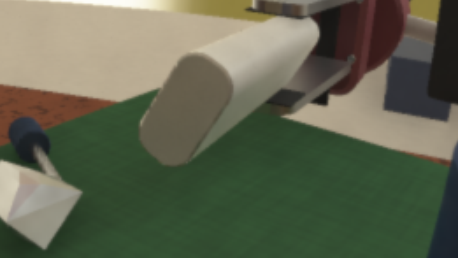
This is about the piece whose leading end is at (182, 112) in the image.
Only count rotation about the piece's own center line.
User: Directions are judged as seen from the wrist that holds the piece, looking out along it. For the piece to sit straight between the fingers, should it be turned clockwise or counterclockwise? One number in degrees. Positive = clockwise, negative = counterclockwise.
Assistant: 27
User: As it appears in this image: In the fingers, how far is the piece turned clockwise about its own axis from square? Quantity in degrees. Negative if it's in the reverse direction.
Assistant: 27
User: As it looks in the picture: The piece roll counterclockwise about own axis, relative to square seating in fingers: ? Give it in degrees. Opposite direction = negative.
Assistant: -27
